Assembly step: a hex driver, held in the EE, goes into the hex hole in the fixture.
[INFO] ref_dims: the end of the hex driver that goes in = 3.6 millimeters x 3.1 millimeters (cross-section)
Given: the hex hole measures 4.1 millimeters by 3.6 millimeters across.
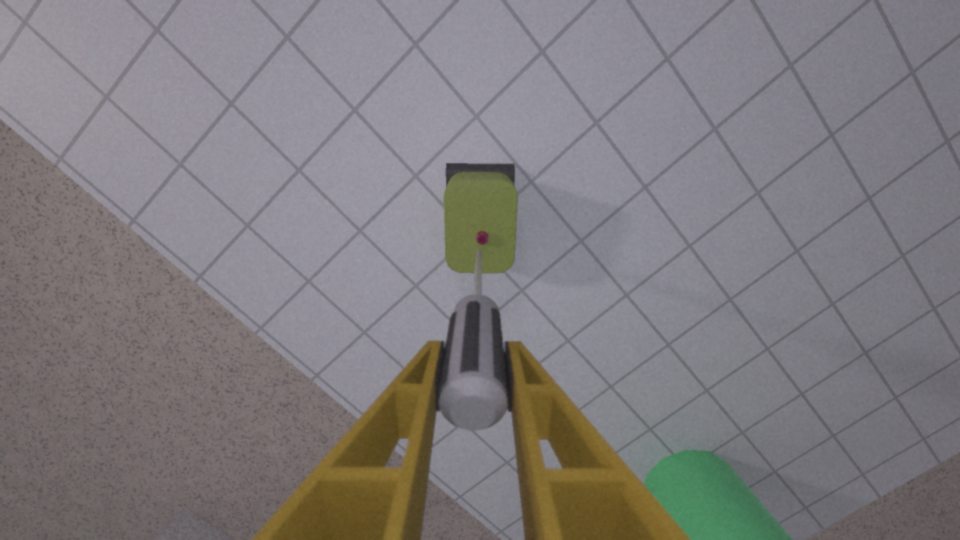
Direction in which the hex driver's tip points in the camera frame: [0.01, -0.38, 0.92]
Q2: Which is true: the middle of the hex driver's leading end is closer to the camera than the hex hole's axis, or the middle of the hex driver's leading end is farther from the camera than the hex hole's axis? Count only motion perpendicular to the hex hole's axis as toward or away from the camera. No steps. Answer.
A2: Farther
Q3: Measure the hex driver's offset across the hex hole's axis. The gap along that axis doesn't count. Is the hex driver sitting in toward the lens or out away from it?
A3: out
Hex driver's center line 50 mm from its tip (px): (477, 291)
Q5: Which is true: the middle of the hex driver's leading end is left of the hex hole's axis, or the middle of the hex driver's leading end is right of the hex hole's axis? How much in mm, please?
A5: Left, 2.1 mm
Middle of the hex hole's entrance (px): (482, 239)
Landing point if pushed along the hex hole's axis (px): (479, 247)
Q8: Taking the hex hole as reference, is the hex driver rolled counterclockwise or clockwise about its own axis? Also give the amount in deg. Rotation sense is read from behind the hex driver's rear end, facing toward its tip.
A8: Hard to tell from this view: probably between 7 degrees clockwise and 32 degrees counterclockwise. I'd look again from closer, or from another side.
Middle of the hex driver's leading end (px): (479, 251)
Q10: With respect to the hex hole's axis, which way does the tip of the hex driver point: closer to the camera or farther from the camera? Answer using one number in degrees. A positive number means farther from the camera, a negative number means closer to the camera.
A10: 0
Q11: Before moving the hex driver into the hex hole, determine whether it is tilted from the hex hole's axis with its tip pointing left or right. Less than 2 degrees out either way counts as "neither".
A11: neither
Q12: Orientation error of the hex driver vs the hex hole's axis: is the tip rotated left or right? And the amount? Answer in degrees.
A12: Right, 1 degree
